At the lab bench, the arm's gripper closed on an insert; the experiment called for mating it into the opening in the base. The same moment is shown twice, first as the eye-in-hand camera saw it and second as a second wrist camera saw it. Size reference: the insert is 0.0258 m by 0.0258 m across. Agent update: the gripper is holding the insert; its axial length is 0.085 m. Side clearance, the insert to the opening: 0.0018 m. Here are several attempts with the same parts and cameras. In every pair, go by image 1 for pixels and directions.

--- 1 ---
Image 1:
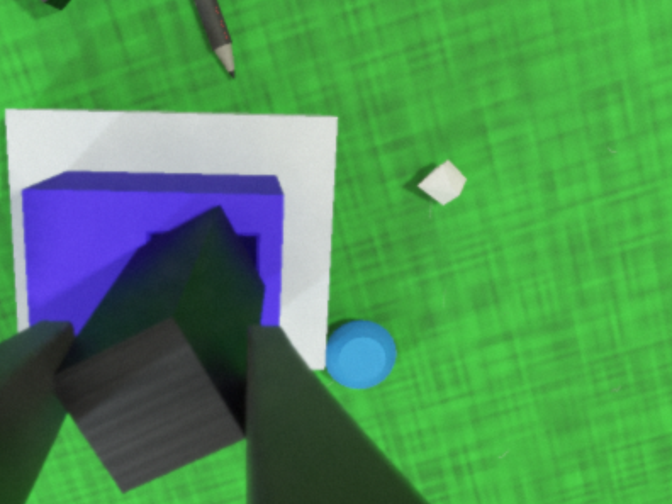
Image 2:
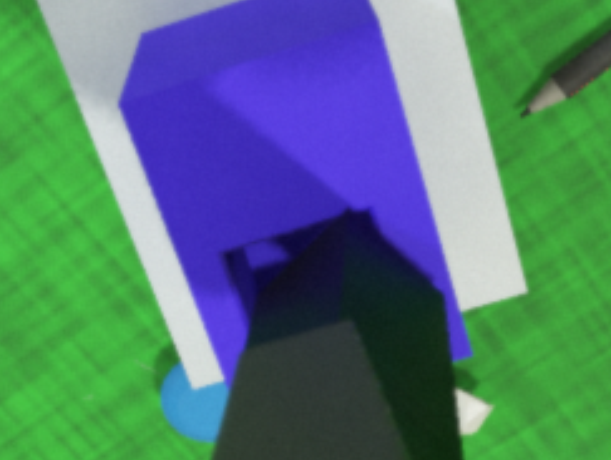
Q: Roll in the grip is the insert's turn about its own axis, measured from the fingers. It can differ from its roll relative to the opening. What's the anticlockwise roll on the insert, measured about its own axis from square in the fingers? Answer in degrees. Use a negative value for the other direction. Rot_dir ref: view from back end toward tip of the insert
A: 30
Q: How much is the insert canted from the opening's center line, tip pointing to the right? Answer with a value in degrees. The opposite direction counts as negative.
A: 4
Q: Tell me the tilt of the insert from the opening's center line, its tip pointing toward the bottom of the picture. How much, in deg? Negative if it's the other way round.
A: -5
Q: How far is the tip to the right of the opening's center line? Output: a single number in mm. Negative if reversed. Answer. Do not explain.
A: 0
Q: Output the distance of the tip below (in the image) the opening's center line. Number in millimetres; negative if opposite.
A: -6
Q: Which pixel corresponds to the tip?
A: (202, 266)

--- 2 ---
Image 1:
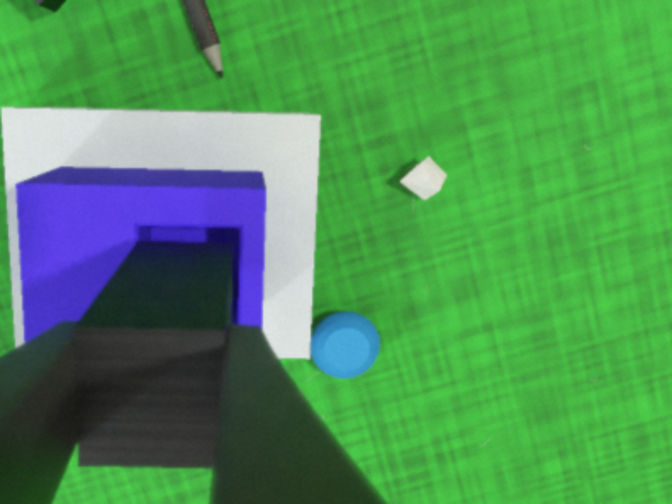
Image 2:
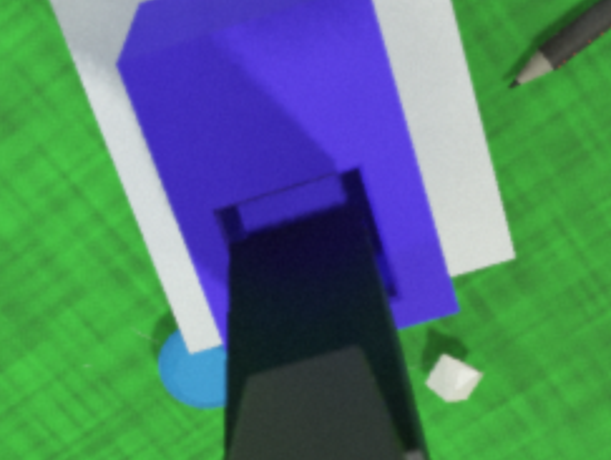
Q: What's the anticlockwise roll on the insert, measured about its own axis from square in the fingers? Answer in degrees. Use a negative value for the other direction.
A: 0
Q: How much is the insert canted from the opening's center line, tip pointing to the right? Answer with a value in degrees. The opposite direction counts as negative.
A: 0
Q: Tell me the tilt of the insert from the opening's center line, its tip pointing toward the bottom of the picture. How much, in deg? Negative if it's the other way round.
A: 0
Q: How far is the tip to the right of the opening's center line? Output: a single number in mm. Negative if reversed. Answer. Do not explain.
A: 0
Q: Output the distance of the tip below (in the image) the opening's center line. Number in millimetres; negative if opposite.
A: 0
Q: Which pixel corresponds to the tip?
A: (185, 287)

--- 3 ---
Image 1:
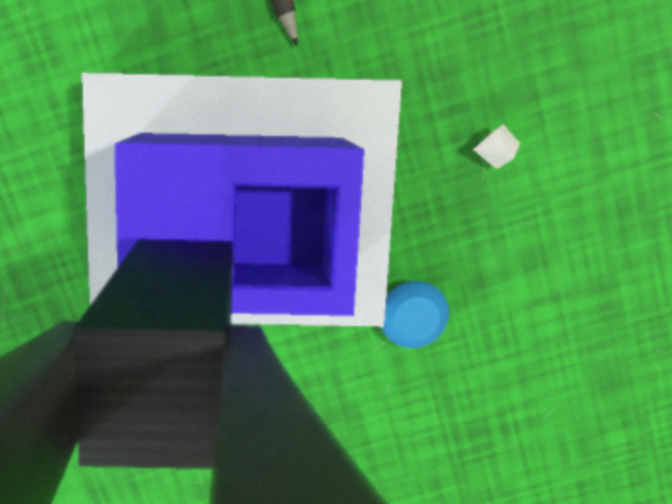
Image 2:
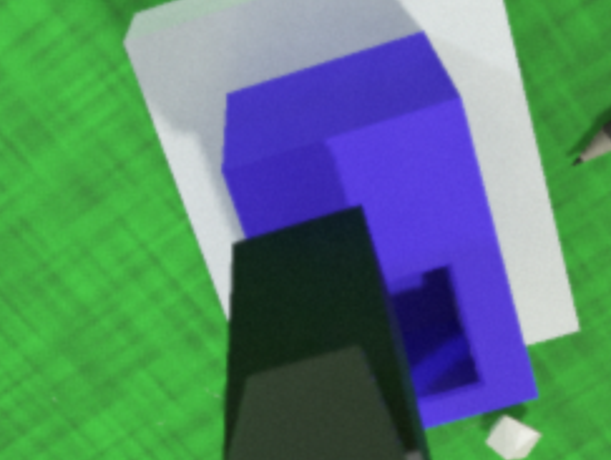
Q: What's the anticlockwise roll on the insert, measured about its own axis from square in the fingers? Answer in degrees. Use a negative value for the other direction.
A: 0
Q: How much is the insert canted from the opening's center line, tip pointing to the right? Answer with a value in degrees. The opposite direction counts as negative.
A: 0
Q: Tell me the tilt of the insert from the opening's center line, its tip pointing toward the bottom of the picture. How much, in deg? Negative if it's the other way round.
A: 0
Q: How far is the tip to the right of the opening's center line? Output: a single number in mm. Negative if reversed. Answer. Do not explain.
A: -28
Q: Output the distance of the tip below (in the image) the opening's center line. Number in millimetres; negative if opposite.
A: 10
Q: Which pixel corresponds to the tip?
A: (185, 285)

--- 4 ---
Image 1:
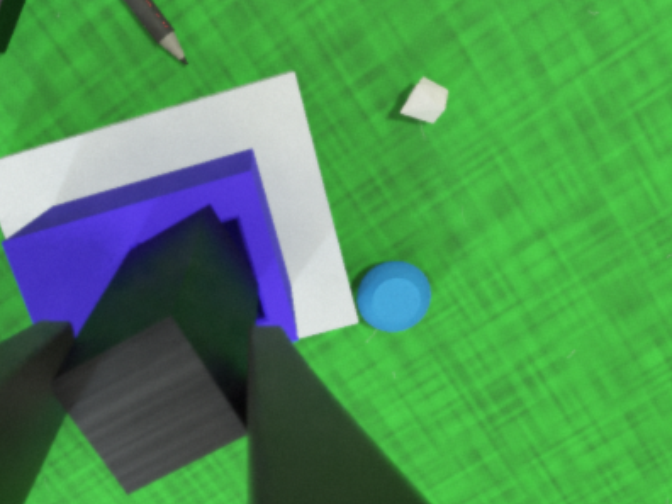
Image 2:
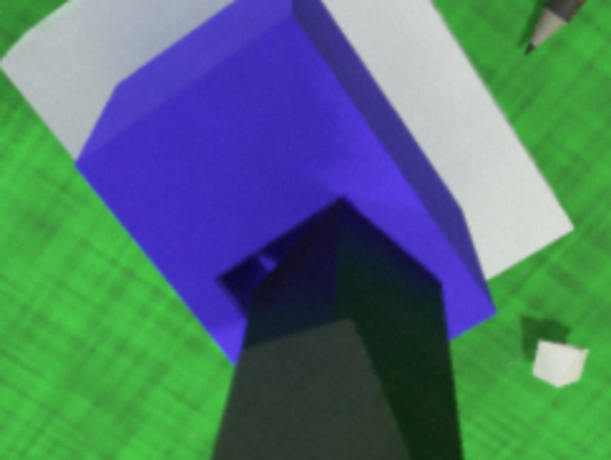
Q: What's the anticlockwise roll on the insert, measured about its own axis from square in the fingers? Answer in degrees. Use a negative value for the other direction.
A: 32
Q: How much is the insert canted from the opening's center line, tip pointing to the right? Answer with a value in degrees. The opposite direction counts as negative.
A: 0
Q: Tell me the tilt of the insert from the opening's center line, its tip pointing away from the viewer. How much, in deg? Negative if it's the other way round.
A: -3
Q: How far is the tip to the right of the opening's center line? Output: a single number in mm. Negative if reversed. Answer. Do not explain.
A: -3
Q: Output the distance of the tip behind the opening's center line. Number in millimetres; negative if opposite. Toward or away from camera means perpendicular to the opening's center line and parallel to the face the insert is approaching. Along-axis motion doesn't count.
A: -4
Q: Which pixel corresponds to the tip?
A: (194, 266)

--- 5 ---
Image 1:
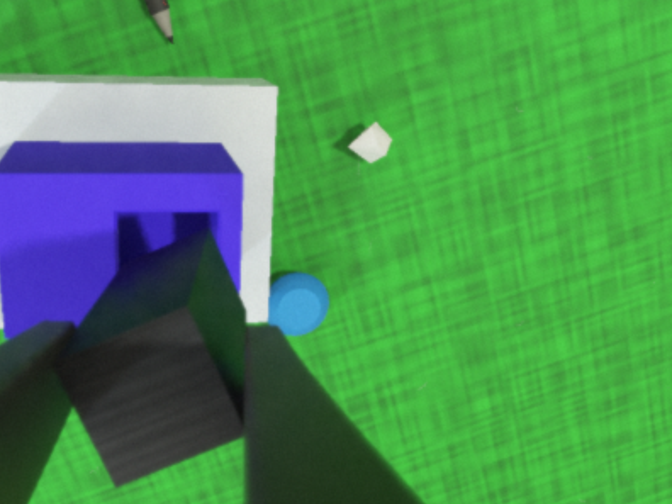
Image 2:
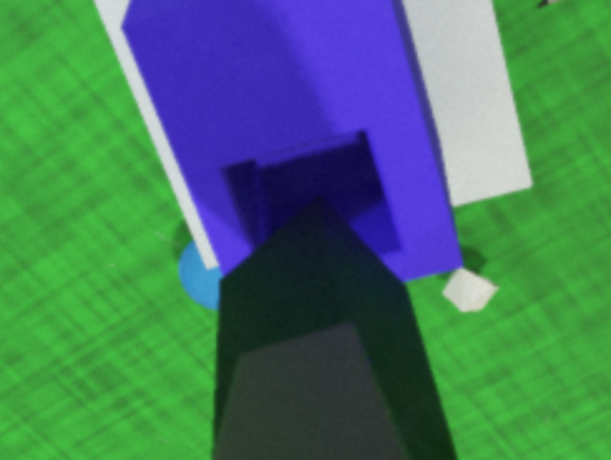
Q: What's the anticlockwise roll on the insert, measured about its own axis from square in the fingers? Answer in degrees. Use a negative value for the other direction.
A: 25
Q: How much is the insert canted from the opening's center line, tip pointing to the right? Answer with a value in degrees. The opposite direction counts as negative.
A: 7
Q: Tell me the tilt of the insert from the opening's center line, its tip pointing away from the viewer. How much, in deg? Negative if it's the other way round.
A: 7
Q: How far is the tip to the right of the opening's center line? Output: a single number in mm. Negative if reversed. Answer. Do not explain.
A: 3
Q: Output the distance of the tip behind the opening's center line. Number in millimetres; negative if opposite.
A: 2
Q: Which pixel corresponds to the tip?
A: (185, 287)
